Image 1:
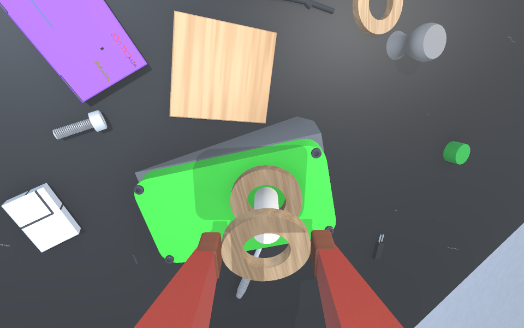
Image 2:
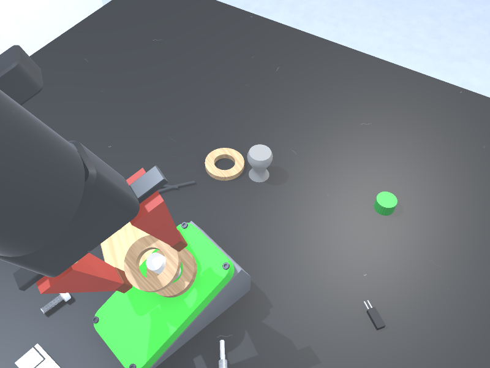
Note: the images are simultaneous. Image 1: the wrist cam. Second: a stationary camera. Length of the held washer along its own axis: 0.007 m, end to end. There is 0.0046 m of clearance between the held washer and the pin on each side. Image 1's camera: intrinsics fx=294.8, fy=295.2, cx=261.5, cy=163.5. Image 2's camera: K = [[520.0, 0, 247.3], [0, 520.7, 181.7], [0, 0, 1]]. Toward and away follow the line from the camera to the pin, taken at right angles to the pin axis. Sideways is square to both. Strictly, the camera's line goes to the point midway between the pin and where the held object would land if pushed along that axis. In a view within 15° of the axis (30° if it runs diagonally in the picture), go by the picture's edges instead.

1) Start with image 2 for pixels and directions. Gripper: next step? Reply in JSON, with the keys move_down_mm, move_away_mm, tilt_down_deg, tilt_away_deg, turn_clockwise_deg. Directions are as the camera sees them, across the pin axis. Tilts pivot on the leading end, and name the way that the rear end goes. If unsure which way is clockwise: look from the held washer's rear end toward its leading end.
{"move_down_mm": -2.0, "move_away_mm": 2.6, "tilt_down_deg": 0, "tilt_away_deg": 9, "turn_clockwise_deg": 0}
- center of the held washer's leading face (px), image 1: (265, 241)
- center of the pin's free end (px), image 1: (266, 232)
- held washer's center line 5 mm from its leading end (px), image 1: (266, 249)
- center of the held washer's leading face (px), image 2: (153, 263)
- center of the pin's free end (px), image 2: (154, 261)
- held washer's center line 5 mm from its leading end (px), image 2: (151, 262)
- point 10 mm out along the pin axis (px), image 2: (148, 258)
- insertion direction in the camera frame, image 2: [0.28, 0.38, 0.88]
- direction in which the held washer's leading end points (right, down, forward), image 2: [0.16, 0.32, 0.94]
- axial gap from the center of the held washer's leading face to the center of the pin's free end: 3 mm
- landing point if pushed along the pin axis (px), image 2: (155, 264)
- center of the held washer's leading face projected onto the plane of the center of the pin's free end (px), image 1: (265, 237)
